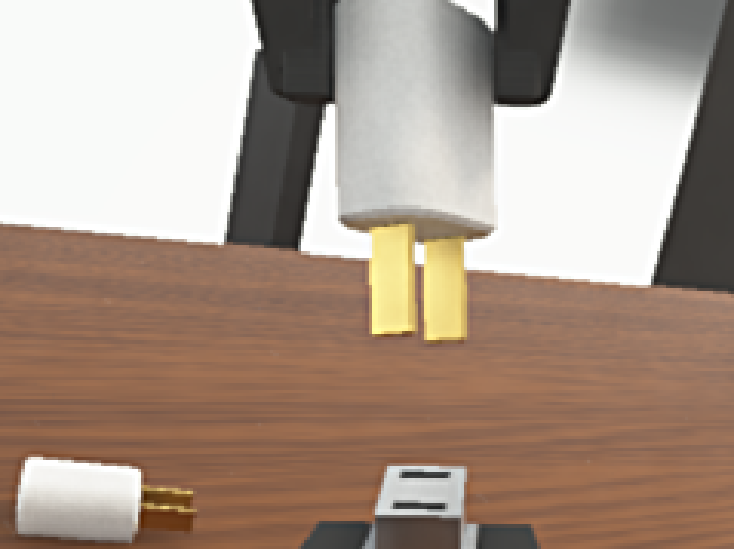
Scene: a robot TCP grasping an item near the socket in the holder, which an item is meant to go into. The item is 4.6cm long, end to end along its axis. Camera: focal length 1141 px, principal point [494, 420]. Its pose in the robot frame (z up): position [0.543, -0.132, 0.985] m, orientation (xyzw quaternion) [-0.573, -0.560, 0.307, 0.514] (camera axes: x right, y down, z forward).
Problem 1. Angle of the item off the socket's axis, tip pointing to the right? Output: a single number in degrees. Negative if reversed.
1
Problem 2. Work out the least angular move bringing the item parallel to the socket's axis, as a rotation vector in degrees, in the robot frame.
[2, 18, 4]
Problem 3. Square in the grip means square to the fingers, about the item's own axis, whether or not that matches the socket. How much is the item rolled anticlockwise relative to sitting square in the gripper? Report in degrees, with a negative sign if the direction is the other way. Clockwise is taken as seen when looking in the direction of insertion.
-31
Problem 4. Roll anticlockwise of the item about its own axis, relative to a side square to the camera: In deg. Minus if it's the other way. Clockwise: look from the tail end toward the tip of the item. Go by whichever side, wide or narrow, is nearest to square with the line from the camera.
-35
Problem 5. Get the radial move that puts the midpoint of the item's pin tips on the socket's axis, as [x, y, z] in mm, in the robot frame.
[-0.1, 0.2, 0.0]
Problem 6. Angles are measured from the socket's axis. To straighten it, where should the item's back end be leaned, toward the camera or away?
It should be leaned toward the camera.
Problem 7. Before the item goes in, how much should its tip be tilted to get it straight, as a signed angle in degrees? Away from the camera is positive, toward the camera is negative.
+19°
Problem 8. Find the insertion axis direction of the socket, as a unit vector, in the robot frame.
[0.03, 0.21, -0.98]
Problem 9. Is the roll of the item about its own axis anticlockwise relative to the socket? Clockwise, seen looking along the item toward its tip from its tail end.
No
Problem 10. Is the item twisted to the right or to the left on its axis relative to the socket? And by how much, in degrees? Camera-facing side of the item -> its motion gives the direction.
31° left
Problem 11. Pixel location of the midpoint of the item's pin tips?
[420, 339]
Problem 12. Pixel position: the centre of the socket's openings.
[422, 489]
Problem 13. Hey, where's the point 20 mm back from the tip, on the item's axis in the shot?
[418, 197]
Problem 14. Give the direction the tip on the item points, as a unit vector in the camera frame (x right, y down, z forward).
[0.02, 1.00, -0.02]
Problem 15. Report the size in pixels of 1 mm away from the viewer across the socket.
2.5
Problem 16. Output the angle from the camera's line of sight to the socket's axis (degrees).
69
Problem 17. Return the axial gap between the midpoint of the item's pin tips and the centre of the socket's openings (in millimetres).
22.6
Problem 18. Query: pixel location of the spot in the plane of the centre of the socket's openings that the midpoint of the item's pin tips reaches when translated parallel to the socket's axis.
[421, 490]
